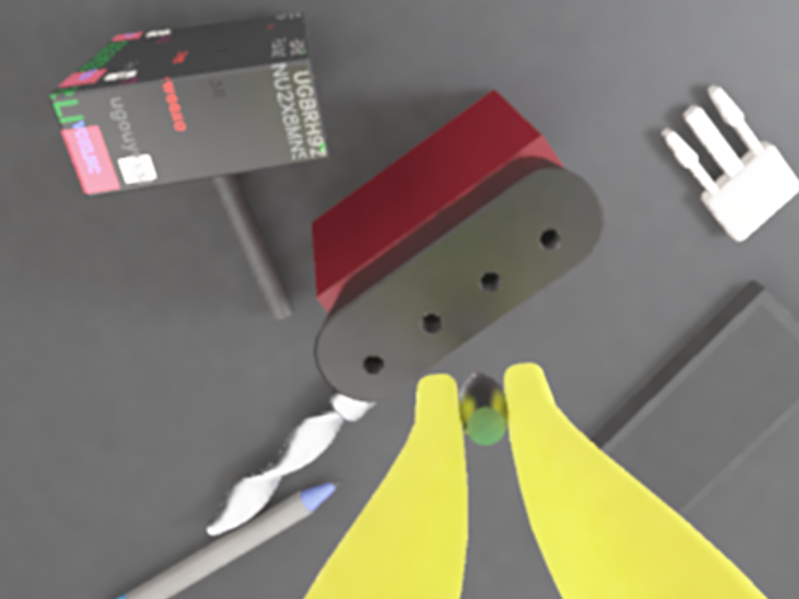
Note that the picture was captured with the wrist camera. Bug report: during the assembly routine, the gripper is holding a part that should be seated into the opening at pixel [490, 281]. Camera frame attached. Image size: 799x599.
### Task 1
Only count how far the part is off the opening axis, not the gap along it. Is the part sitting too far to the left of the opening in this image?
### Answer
Yes
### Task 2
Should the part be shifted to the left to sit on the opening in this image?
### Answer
No
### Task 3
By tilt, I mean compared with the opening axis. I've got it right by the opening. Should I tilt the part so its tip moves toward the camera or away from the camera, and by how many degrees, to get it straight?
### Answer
Tip toward the camera, 7°
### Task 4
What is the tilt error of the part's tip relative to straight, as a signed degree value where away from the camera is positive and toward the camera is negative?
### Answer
+7°
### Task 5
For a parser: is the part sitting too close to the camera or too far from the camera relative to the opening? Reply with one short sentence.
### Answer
It is too far from the camera.
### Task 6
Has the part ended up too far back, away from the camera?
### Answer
Yes
